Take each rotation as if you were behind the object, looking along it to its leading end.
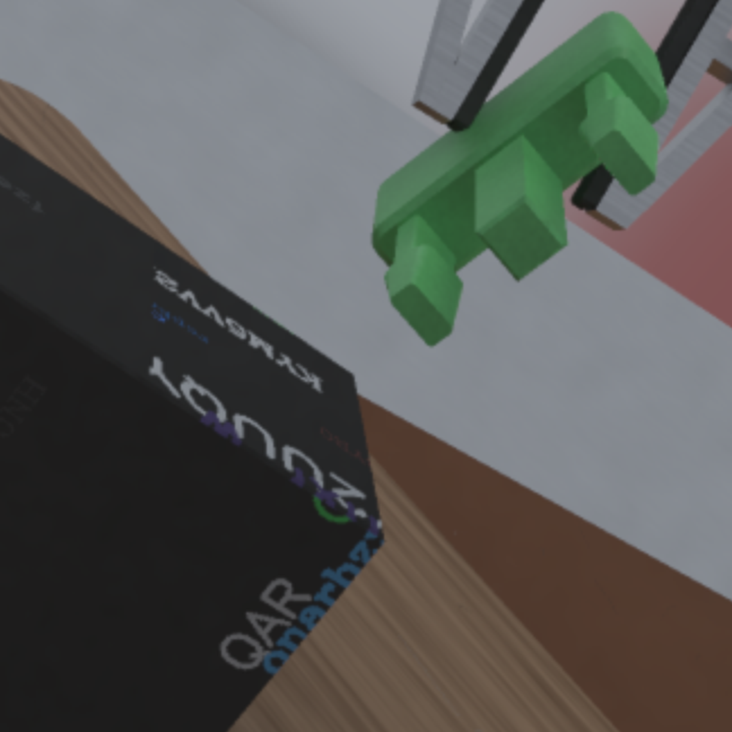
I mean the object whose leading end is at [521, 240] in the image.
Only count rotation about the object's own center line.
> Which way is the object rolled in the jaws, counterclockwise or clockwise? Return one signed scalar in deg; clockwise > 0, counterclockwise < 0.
-19
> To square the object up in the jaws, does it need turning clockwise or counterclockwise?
clockwise
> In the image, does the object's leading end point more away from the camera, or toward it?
toward
